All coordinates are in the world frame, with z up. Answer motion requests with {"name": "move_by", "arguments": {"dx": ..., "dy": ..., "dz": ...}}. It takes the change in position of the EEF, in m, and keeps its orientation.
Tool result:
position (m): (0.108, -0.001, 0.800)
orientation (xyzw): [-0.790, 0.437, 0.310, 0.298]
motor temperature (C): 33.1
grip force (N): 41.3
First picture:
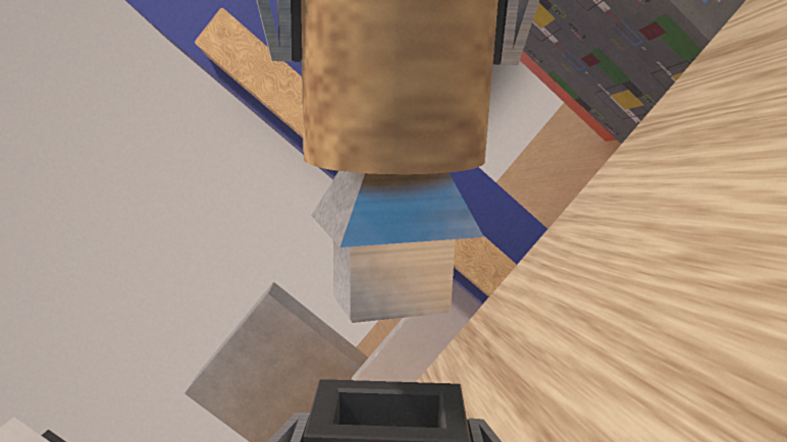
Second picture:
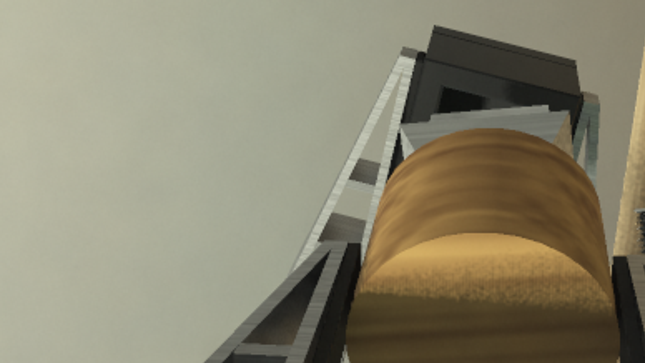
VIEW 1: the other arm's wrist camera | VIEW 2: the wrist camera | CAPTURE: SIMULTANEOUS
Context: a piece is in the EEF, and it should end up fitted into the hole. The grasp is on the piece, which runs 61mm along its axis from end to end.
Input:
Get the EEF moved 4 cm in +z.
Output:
{"name": "move_by", "arguments": {"dx": 0.000, "dy": 0.000, "dz": 0.040}}

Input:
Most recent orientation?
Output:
[-0.790, 0.437, 0.310, 0.298]
